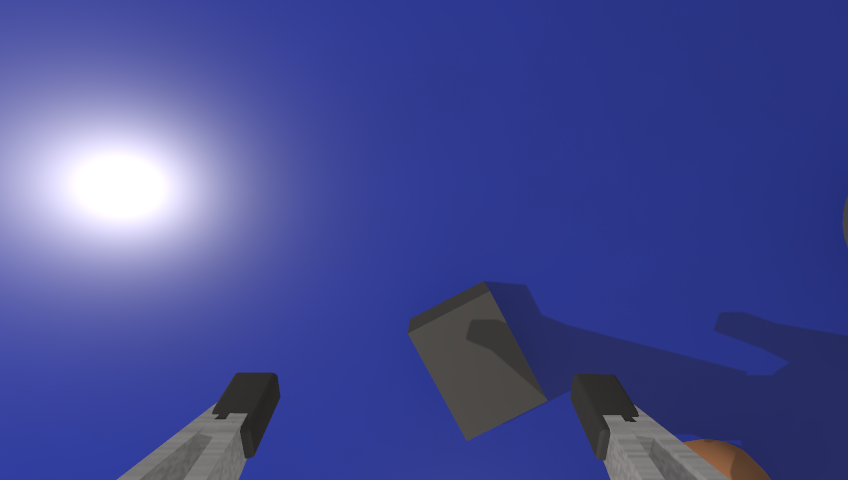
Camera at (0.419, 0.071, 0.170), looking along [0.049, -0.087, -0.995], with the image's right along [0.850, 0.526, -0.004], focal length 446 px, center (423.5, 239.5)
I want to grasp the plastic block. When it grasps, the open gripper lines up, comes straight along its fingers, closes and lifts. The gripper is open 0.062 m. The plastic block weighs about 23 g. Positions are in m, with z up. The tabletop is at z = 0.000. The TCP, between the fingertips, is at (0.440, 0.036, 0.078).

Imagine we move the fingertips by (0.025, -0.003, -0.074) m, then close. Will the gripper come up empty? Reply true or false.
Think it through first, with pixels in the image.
Open fingertips: (395, 343) and (558, 344)
Their height above the table: 0.004 m
Way in: clear.
The fingers overlap it by 0.015 m from their tips.
Width at the pads: 0.040 m
Once gripped, the pads press on it about 15° from head-on.
Weight: about 23 g
Center of mass: (475, 358)
The pads can hold that.
Answer: false

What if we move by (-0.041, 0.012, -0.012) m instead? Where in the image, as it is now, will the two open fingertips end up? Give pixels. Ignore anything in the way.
(167, 233) and (434, 234)

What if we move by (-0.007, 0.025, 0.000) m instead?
(311, 268) and (610, 270)

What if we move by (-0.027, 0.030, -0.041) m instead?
(296, 199) and (506, 199)

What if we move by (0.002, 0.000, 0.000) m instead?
(290, 389) and (581, 391)

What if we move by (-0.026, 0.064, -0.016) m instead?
(340, 75) and (607, 76)

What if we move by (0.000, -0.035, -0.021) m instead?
(240, 458) and (473, 459)
